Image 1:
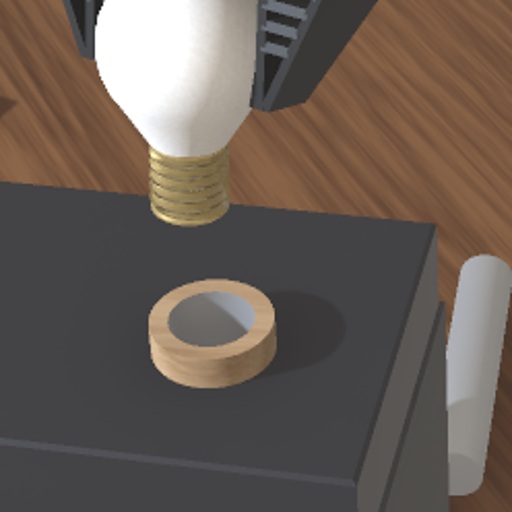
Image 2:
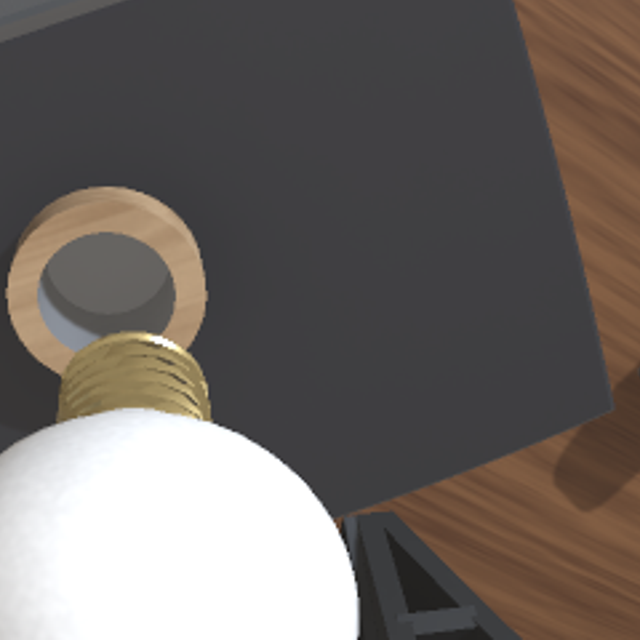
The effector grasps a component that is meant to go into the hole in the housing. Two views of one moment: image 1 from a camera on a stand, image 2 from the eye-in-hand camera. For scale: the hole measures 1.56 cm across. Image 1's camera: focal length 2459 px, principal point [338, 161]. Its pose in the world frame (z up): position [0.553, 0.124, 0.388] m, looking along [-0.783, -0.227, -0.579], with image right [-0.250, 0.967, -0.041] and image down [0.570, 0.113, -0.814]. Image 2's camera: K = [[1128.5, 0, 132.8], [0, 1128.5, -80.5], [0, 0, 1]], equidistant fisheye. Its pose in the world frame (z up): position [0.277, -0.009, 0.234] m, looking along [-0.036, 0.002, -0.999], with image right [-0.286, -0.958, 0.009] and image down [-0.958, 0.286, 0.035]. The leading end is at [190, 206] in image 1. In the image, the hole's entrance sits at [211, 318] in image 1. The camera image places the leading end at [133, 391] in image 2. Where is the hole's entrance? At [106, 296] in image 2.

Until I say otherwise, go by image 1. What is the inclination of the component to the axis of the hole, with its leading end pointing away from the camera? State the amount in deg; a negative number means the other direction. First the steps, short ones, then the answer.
Leading end at [190, 206]
30 mm back along its center line: [186, 53]
If it were straight, that would be at [176, 60]
The difference has a component of 7.3 px further from the camera
At about 3.26 px/mm, that's 7.3 / 3.26 = 2.2 mm
Its tail end leans asin(2.2 / 30) = 4° that way, so its leading end points nearer to the camera
Answer: -4
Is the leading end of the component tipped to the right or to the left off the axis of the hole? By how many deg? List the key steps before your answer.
Leading end at [190, 206]
30 mm back along its center line: [186, 53]
If it were straight, that would be at [176, 60]
The difference has a component of 11.1 px to the right
At about 6.04 px/mm, that's 11.1 / 6.04 = 1.8 mm
Its tail end leans asin(1.8 / 30) = 3° that way, so its leading end points to the left
Answer: Left, 3 degrees
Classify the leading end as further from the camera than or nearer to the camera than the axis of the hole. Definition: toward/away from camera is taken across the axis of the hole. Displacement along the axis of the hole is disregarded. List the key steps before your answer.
Image 1: leading end at [190, 206], hole at [211, 318]
Image 2: leading end at [133, 391], hole at [106, 296]
Let g be the gap along the axis, d the offset away from image 1's camera, and s the offset to the right in image 1
s ≈ -1.9 mm
In image 1 it looks 19.6 mm out along the axis: 0.78 g + 0.63 d = 19.6
In image 2 it looks 2.8 mm across the axis (right is positive): 0.63 d - 0.77 s = 2.8
Solving: g = 23.4 mm, d = 2.1 mm
Answer: Further
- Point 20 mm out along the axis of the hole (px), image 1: [203, 228]
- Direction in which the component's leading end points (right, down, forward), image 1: [-0.01, 0.86, 0.51]
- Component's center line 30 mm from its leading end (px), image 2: [135, 603]
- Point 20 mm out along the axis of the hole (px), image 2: [103, 370]
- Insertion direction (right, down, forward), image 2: [-0.01, -0.04, 1.00]
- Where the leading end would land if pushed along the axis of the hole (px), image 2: [131, 301]
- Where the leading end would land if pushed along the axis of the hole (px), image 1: [200, 312]
